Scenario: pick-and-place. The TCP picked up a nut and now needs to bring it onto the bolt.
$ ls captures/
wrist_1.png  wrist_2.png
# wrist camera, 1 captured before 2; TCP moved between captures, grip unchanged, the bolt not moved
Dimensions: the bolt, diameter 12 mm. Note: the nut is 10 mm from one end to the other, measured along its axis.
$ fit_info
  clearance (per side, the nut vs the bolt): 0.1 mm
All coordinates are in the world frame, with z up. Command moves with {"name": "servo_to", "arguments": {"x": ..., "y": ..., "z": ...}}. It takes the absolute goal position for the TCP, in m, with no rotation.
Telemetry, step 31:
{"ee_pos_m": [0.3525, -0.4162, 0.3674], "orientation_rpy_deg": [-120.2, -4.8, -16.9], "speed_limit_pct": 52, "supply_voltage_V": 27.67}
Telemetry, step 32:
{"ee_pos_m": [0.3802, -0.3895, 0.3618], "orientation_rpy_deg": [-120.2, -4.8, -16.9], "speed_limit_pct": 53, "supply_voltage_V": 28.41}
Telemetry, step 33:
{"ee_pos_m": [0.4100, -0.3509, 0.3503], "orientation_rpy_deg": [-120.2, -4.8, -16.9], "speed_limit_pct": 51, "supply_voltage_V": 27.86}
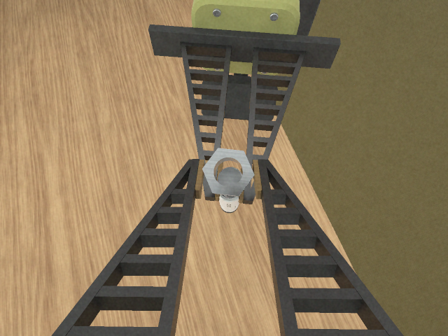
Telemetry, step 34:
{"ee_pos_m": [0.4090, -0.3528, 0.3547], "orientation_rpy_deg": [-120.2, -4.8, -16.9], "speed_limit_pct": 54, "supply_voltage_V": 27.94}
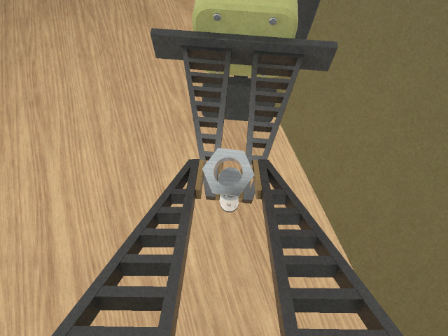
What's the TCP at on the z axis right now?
0.3547
